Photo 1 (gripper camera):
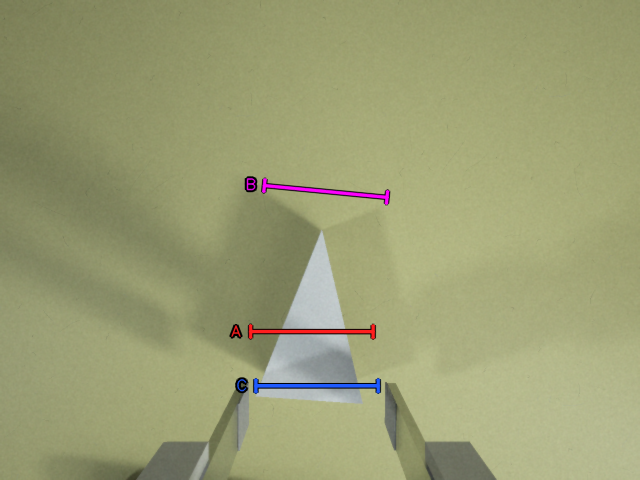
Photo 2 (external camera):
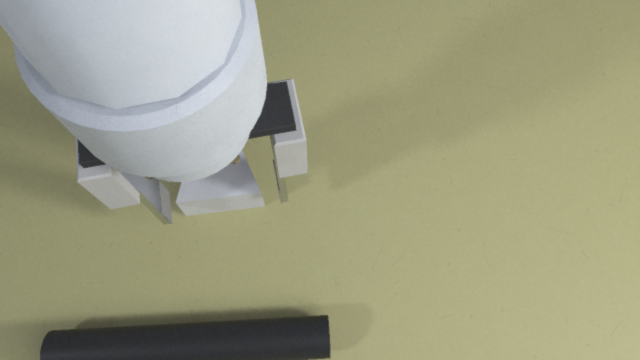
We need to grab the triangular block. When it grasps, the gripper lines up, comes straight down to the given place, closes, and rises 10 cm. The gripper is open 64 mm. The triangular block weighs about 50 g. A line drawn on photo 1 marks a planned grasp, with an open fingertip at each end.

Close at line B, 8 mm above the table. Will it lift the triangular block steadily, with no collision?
No.
